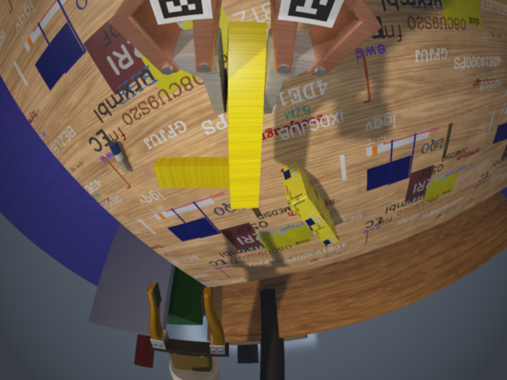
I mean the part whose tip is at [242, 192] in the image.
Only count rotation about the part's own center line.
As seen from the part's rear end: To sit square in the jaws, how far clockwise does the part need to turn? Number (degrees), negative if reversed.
+5
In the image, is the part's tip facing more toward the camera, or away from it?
Away
